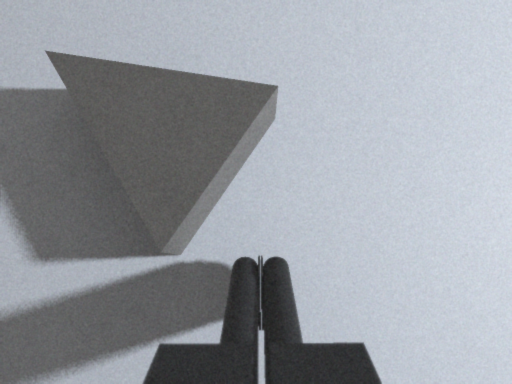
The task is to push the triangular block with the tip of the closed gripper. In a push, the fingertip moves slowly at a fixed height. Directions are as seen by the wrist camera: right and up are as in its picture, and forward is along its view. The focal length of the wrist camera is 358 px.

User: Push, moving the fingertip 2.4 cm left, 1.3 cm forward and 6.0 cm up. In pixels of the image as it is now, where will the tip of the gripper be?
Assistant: (202, 132)

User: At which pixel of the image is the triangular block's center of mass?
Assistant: (170, 139)

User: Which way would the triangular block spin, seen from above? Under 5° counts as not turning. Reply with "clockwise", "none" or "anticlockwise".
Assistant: anticlockwise
